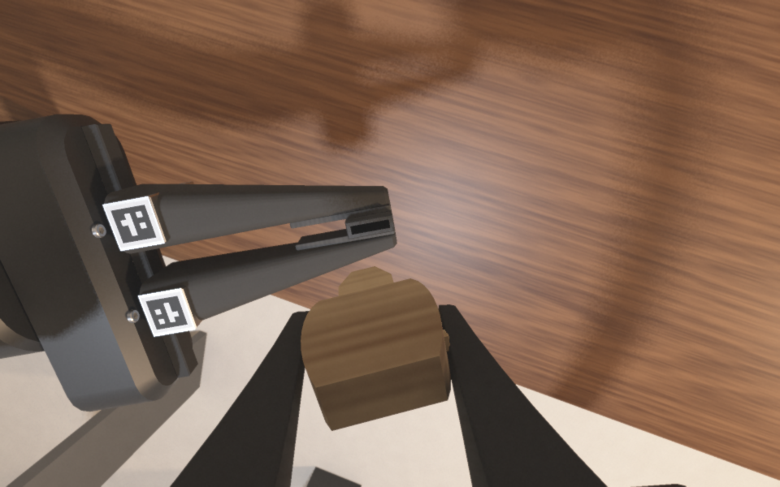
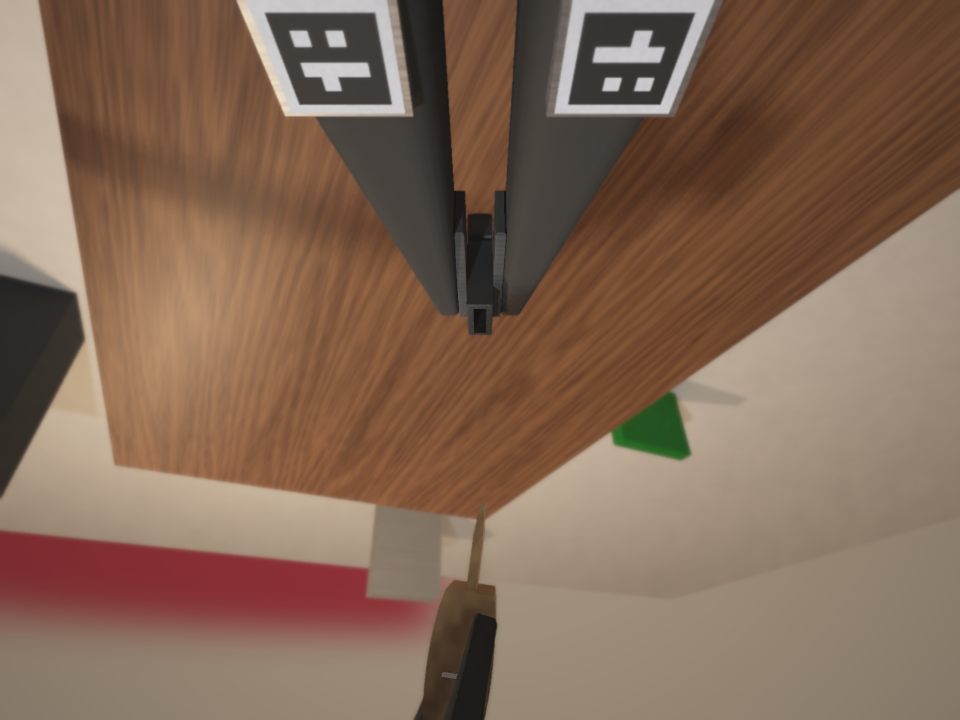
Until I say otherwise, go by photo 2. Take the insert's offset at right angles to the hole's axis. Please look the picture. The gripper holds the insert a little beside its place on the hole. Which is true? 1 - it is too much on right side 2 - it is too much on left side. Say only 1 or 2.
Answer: 1
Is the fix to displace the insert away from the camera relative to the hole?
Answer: Yes
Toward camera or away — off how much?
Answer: 1 mm toward the camera.
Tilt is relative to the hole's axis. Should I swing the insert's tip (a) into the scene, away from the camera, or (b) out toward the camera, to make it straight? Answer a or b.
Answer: a
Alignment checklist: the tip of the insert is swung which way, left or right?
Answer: right
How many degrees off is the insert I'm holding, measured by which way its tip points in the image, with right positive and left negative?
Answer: 8°
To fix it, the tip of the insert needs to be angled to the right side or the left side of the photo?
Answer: It needs to be angled to the left side.
